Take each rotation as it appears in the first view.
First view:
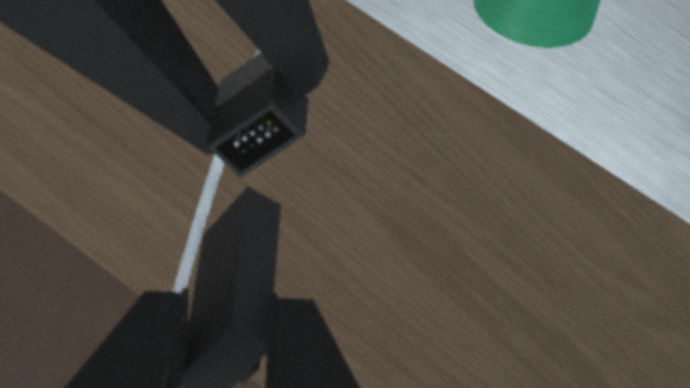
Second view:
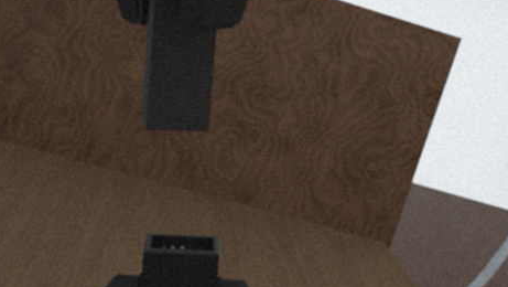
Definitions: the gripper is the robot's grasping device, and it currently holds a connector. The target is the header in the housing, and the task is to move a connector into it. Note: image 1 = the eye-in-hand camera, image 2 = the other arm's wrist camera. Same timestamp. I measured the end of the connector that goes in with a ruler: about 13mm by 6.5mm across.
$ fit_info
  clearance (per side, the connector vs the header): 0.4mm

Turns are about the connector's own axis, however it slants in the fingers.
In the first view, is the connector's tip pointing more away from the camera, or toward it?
Away
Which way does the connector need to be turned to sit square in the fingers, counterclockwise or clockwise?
Counterclockwise
